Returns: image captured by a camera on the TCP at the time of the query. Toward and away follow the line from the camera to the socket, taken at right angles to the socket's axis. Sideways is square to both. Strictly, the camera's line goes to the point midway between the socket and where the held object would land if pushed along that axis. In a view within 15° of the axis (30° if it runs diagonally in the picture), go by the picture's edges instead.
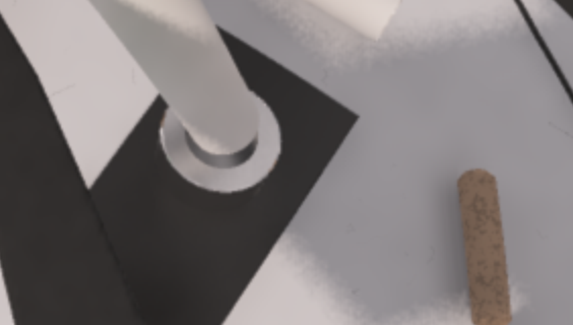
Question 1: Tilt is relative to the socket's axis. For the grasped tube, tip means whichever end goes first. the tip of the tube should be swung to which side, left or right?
left
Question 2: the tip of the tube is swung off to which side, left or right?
right
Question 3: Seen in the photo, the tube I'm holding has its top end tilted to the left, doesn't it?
Yes
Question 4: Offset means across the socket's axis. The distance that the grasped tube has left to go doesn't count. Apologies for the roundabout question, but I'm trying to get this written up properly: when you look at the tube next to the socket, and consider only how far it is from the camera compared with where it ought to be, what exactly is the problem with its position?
It's too far from the camera
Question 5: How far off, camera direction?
1 mm too far from the camera.
